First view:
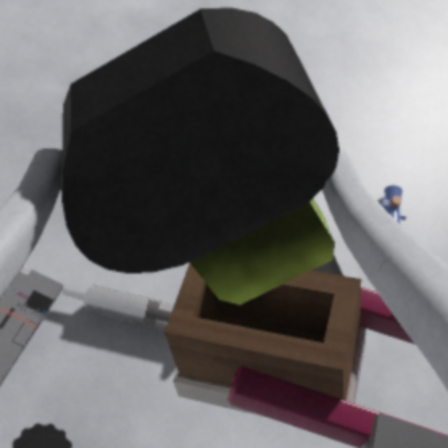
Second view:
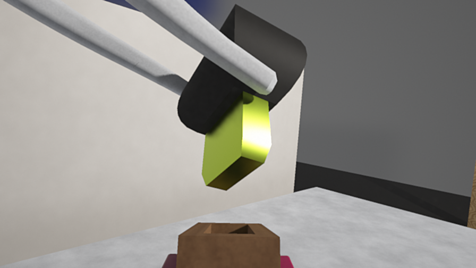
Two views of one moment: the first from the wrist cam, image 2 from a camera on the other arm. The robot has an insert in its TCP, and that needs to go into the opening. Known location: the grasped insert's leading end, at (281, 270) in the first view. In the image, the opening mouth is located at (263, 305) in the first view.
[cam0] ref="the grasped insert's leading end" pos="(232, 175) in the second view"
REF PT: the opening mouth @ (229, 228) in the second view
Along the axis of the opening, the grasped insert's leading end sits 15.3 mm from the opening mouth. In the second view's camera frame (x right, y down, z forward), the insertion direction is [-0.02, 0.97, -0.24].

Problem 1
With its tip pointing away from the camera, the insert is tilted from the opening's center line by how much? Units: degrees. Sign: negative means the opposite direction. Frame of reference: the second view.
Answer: -22
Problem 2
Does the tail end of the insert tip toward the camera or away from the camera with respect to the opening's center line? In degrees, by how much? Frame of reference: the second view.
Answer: 22 degrees away
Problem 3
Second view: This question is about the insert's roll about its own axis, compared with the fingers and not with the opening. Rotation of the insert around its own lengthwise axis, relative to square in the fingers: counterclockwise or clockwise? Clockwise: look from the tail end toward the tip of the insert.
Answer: Counterclockwise
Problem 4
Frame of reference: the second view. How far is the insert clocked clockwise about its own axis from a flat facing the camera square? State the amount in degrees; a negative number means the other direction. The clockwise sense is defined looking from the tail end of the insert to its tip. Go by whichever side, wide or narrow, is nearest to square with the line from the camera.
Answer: -29
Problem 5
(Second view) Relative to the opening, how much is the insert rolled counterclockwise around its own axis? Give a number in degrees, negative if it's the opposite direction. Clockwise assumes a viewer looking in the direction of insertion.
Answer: 29
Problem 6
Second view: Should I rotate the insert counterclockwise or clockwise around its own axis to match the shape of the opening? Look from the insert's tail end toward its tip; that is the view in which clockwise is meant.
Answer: Clockwise
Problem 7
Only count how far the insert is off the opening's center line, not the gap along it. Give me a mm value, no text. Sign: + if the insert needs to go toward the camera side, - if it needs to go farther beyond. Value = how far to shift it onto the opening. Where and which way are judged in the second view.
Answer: -5.2
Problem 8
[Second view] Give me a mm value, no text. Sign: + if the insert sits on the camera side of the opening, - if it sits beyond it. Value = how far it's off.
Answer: 5.2
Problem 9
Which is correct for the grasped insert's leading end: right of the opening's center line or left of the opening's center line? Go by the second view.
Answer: Right
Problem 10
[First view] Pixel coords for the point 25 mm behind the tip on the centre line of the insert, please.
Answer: (228, 196)
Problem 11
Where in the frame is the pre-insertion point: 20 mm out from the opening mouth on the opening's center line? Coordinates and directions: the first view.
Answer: (255, 256)
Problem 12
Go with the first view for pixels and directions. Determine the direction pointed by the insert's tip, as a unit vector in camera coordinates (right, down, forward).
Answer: [0.48, 0.66, 0.58]
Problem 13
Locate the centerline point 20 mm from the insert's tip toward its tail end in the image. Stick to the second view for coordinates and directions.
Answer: (234, 122)
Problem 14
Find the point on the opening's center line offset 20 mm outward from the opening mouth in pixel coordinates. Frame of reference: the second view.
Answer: (231, 162)
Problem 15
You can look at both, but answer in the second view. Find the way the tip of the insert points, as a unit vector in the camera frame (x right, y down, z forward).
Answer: [-0.01, 0.81, -0.58]
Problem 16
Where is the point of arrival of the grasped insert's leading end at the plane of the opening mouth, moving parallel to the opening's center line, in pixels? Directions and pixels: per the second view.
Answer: (231, 229)
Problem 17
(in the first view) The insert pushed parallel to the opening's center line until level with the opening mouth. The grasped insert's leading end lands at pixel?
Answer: (285, 307)
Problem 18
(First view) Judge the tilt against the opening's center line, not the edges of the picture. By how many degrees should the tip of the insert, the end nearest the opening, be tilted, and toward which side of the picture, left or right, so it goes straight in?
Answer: 20° to the left
